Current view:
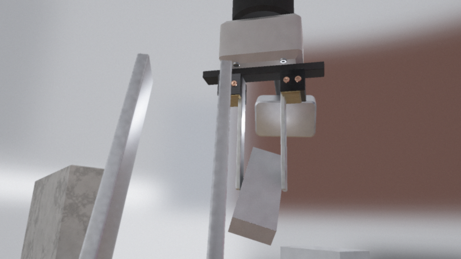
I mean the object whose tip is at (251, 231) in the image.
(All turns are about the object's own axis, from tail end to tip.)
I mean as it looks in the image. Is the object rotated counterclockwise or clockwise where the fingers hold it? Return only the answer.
clockwise
